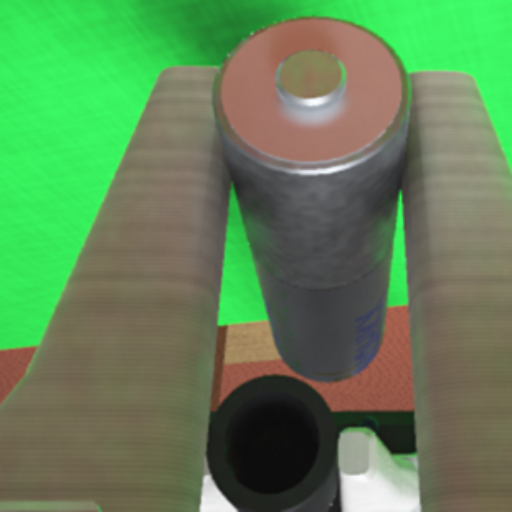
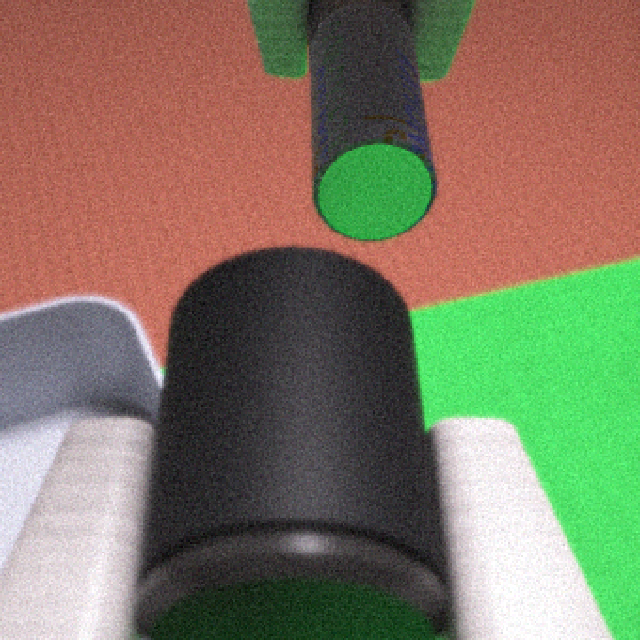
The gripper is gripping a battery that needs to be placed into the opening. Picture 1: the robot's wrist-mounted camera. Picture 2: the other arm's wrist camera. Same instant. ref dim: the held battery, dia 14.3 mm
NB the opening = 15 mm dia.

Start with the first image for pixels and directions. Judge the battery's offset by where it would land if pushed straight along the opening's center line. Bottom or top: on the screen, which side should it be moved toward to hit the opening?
bottom

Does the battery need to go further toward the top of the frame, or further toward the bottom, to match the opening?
Further toward the bottom

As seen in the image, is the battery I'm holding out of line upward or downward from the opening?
upward

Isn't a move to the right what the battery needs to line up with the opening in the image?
No

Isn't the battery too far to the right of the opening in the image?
Yes

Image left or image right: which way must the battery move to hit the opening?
Image left
